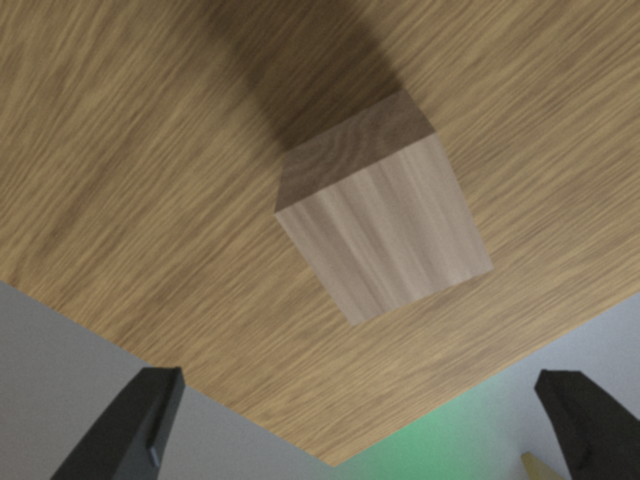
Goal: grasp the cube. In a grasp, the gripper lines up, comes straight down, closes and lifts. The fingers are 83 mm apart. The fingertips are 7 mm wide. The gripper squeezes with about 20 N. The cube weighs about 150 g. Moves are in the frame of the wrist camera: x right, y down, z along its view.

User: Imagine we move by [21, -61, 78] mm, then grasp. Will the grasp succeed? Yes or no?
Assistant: No

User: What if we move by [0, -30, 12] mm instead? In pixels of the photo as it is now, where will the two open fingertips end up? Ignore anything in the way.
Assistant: [199, 247] and [512, 250]

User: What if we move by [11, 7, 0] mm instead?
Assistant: [232, 404] and [584, 406]

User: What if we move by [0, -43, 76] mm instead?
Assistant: [242, 212] and [443, 213]

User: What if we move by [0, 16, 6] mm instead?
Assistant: [191, 431] and [524, 434]
